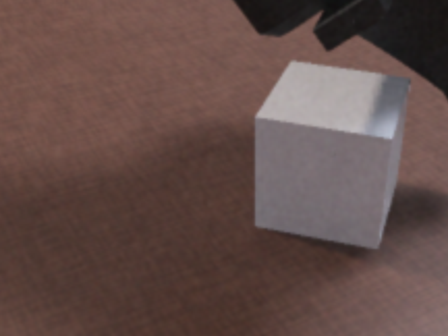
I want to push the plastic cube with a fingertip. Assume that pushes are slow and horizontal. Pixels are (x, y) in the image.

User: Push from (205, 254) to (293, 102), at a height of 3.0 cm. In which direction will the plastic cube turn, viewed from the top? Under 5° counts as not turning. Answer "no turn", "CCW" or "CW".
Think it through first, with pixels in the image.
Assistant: In the image, it goes mostly up.
The center of mass is at (333, 152). Projected to the push's height, it's at (336, 110).
The push's line passes left of the center of mass.
Pushing up, left of the center of mass, turns it clockwise.
Answer: CW
